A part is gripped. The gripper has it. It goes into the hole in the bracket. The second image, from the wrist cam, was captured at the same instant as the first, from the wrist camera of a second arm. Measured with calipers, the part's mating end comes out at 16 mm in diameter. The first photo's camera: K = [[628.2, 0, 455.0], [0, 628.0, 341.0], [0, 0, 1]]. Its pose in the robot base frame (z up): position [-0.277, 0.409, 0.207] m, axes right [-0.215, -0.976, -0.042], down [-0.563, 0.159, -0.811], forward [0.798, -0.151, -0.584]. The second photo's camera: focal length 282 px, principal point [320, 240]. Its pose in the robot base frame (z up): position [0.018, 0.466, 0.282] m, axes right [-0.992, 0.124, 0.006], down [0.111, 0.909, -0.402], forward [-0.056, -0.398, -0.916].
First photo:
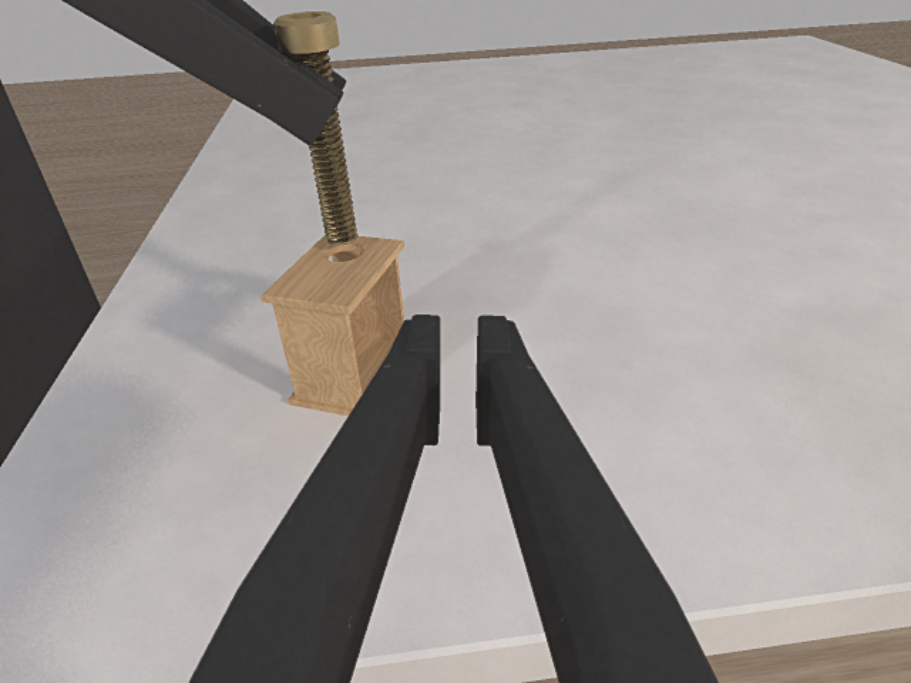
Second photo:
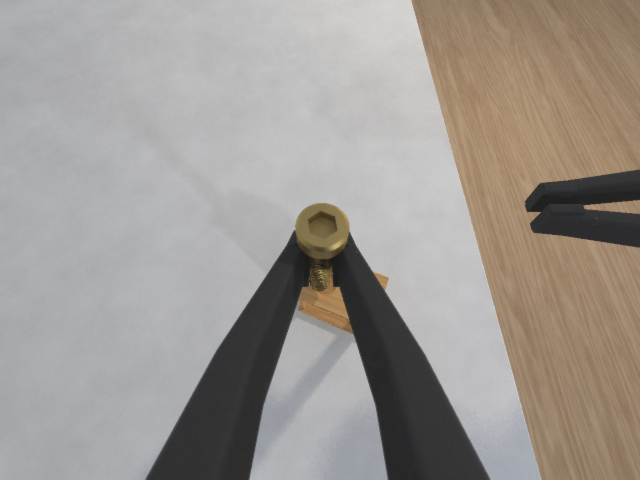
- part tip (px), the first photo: [342, 238]
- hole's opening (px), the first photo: [343, 251]
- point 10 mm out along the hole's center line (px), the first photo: [340, 233]
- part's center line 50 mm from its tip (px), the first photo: [324, 137]
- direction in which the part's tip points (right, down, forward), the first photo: [0.05, 0.81, 0.59]
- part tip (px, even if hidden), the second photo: [319, 281]
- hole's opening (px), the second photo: [324, 283]
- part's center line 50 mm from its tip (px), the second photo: [320, 260]
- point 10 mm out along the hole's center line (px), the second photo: [324, 280]
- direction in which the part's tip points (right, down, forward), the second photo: [-0.01, 0.40, 0.92]
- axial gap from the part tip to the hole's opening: 5.4 mm
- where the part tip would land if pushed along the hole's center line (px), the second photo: [319, 283]
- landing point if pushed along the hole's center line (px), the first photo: [343, 248]

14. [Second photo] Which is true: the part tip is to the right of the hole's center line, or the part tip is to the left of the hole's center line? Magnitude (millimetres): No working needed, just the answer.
left, 3.5 mm

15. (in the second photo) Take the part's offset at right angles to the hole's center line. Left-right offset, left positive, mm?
3.5 mm

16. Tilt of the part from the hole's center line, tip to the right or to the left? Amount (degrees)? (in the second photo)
0°
